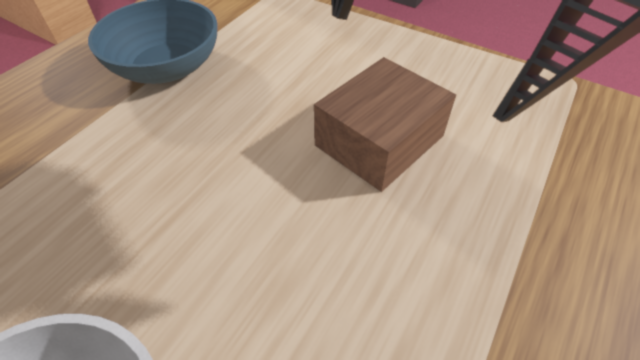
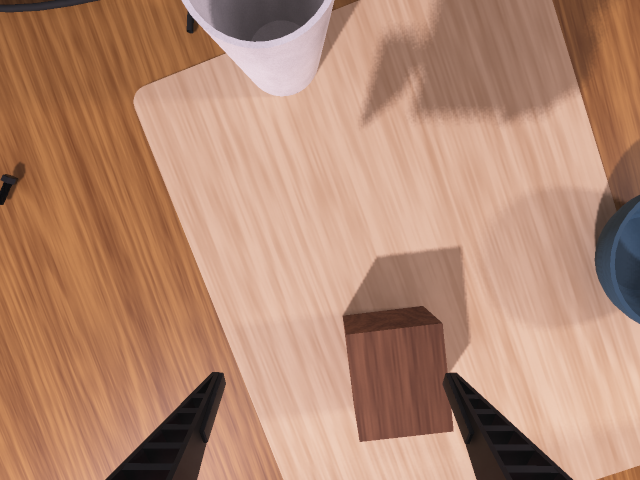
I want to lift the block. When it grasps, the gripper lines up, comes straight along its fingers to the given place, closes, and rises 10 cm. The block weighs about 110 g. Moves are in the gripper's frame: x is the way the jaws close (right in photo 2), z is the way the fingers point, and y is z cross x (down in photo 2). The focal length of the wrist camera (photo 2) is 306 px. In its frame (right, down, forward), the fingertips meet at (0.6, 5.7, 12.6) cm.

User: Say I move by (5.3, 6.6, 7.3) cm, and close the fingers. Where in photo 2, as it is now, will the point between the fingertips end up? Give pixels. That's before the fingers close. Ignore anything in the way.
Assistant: (403, 348)

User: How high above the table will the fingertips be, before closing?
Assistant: 1.8 cm

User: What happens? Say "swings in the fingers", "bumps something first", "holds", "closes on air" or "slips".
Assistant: holds
